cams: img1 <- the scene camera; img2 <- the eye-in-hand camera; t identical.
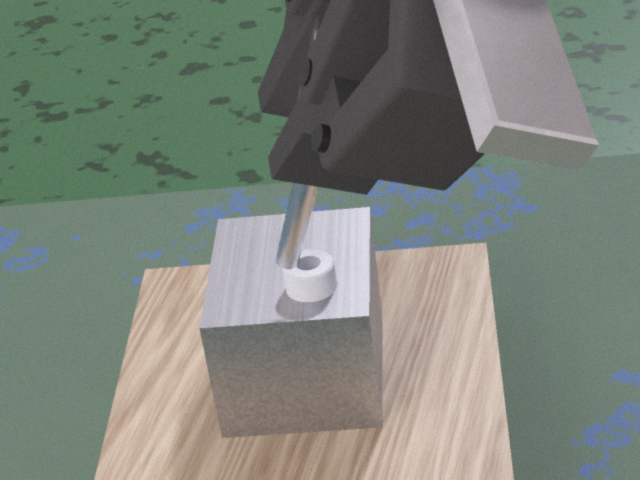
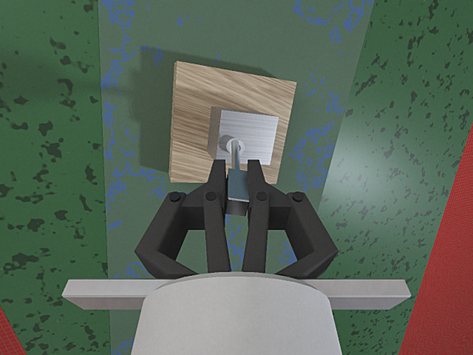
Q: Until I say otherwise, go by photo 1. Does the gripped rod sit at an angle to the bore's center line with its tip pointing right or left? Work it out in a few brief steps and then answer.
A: Tip at (286, 260)
20 mm back along its center line: (303, 193)
If it were straight, that would be at (273, 175)
The difference has a component of 27.1 px right
At about 5.17 px/mm, that's 27.1 / 5.17 = 5.2 mm
Its rear end leans asin(5.2 / 20) = 15° that way, so its tip points left
Final answer: left

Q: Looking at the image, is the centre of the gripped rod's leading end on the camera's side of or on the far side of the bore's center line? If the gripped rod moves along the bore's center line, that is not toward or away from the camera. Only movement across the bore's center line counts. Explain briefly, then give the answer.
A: Photo 1: tip at (286, 260), bore at (308, 263)
Photo 2: tip at (235, 143), bore at (236, 148)
Let g be the gap along the axis, d the offset away from photo 1's camera, and s the offset to the right in photo 1
s ≈ -4.2 mm
In photo 1 it looks 1.2 mm out along the axis: 0.83 g + 0.56 d = 1.2
In photo 2 it looks -1.9 mm across the axis (down is positive): -0.63 d + 0.78 s = -1.9
Solving: g = 2.9 mm, d = -2.2 mm
Final answer: camera's side

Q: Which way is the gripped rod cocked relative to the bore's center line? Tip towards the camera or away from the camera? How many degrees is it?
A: 17° away

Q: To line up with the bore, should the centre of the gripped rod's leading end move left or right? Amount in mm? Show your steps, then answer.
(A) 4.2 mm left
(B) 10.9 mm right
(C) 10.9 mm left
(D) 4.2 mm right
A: Tip at (286, 260), bore at (308, 263)
Gap along the axis ≈ 2.9 mm
Pushed straight in, it lands at (288, 272)
Its miss has a component of 20.6 px left
Scale that way ≈ 4.9 px/mm
Offset = 20.6 / 4.9 = 4.2 mm
Final answer: D

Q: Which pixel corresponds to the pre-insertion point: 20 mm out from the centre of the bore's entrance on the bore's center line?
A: (295, 179)

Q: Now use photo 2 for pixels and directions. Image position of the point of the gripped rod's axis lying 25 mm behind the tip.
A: (235, 164)

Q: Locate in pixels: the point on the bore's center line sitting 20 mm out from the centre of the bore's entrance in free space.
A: (247, 156)

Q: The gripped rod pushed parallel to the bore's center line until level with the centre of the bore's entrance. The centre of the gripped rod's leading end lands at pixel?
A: (233, 142)
